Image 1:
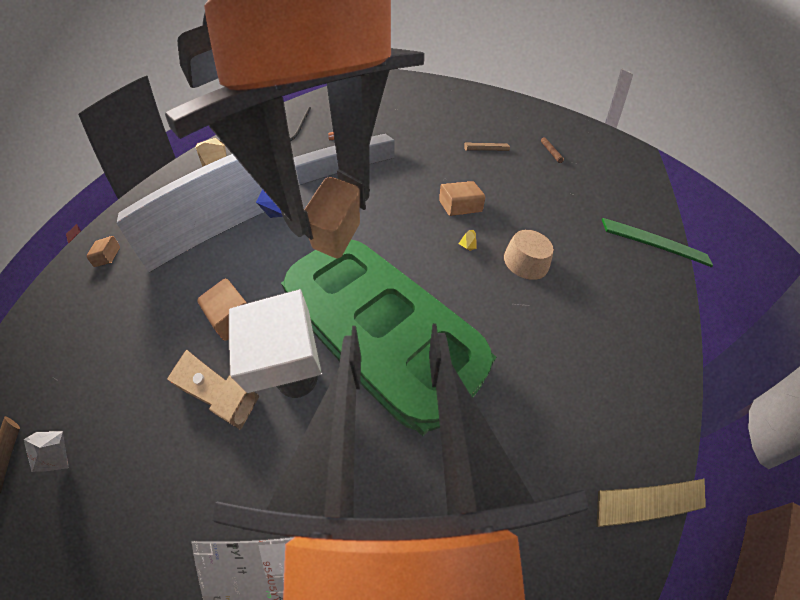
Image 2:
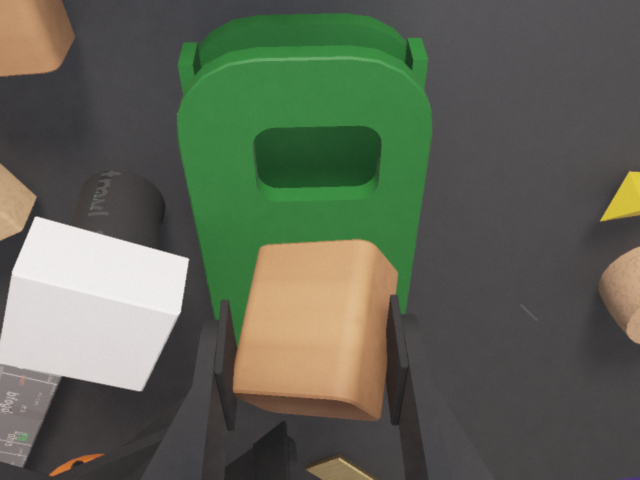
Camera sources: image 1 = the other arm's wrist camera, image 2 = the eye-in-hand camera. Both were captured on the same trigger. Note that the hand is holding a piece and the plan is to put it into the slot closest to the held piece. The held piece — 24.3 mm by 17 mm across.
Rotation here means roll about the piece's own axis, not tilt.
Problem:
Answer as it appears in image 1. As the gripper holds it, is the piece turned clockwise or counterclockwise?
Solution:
Counterclockwise
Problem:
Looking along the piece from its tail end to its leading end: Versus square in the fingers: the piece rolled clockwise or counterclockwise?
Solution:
Counterclockwise
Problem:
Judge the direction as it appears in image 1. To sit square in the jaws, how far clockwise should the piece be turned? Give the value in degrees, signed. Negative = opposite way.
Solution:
26
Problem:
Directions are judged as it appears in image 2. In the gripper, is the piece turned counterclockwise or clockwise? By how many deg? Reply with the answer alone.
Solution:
26 deg counterclockwise
